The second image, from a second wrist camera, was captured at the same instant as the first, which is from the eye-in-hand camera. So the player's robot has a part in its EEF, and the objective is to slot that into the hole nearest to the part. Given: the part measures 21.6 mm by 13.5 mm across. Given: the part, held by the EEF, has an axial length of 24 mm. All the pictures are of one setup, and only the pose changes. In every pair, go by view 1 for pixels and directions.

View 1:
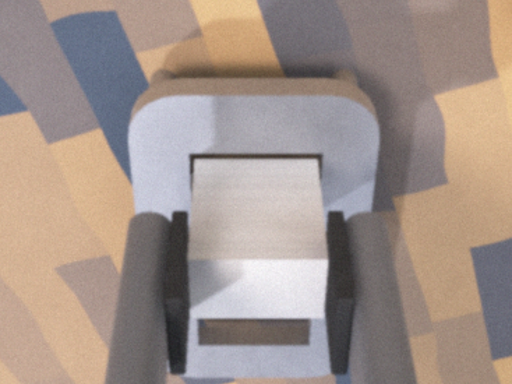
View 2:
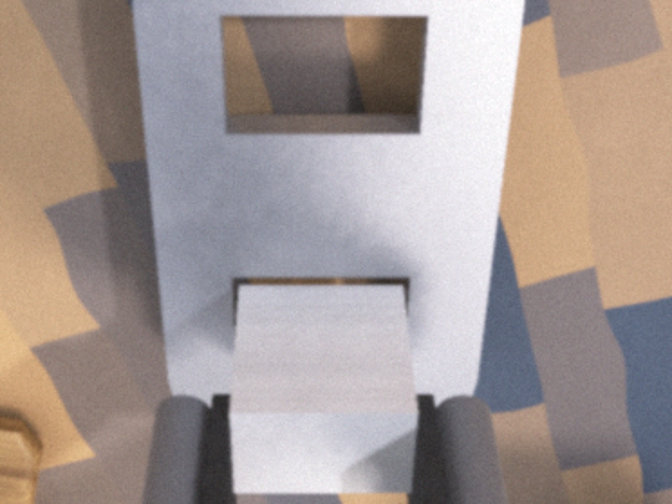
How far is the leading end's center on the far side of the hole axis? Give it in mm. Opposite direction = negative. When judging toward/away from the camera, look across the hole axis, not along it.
0

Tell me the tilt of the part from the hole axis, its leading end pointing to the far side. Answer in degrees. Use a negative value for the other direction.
0

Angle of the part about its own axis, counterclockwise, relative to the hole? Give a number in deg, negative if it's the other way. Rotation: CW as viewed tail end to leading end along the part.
0

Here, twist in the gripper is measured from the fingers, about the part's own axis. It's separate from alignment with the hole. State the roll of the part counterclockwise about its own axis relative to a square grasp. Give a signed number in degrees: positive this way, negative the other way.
0

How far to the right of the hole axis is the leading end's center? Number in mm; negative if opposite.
0

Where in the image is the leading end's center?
[255, 187]

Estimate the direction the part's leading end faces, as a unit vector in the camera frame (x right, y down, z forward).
[0.00, -0.60, 0.80]

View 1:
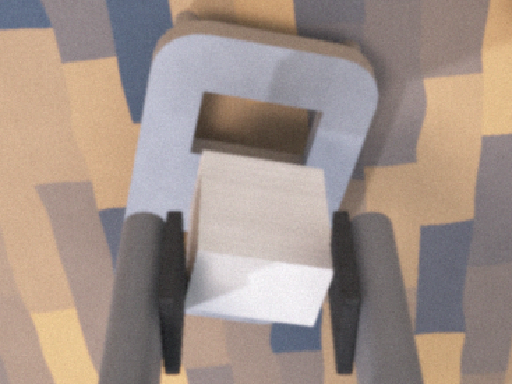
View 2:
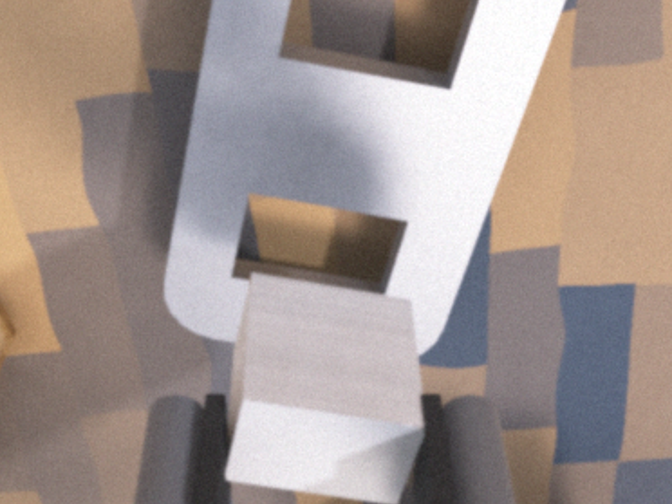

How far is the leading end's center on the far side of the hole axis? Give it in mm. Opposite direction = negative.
0

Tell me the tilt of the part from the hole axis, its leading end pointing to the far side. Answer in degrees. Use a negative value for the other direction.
0

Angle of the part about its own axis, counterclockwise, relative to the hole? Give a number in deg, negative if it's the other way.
0

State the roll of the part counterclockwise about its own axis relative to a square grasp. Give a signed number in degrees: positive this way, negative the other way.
-12

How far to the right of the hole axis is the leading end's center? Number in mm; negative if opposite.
0

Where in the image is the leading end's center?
[255, 187]

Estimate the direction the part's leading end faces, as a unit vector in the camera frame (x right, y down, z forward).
[0.00, -0.60, 0.80]
